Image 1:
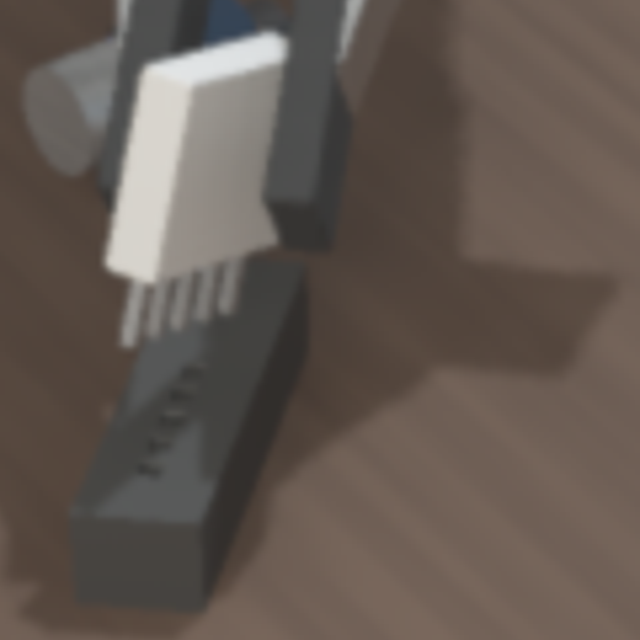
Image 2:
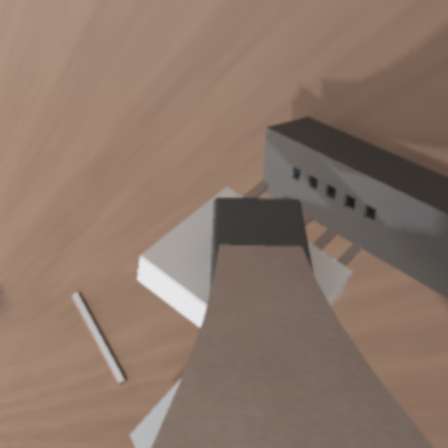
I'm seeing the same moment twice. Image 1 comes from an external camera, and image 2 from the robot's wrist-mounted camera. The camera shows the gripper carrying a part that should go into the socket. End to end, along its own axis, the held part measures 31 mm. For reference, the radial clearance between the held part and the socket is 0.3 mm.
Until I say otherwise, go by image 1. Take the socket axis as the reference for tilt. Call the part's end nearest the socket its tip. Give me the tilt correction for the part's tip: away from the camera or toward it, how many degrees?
Away from the camera, 13°
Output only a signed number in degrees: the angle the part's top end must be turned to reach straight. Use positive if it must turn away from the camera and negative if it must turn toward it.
-13
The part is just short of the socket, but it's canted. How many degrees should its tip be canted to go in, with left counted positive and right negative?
-14°
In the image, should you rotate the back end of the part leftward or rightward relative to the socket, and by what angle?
Leftward, 14°
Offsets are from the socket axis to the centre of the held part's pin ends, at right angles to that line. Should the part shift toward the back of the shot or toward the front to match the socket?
Toward the front
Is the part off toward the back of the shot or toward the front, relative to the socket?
Toward the back
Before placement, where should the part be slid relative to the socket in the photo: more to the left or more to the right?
It should be slid more to the left.
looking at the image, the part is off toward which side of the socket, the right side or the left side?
the right side
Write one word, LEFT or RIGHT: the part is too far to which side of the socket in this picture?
RIGHT
